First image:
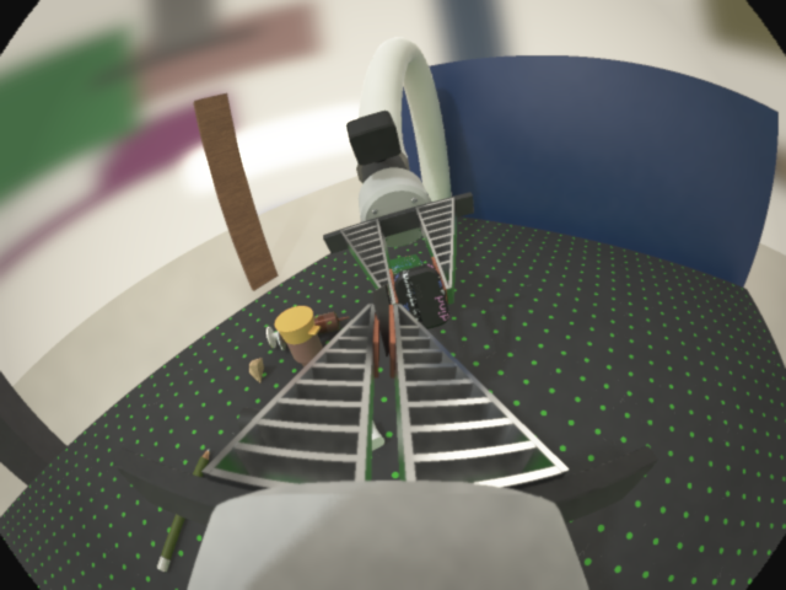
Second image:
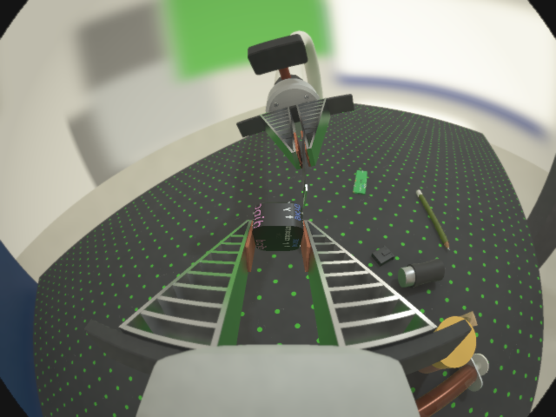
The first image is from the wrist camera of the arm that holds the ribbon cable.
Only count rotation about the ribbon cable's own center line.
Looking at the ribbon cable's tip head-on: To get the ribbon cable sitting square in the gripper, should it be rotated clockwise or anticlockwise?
Anticlockwise
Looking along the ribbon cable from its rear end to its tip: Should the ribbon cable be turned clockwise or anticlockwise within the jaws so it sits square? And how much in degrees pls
Clockwise, 13°
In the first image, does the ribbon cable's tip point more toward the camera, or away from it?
Away
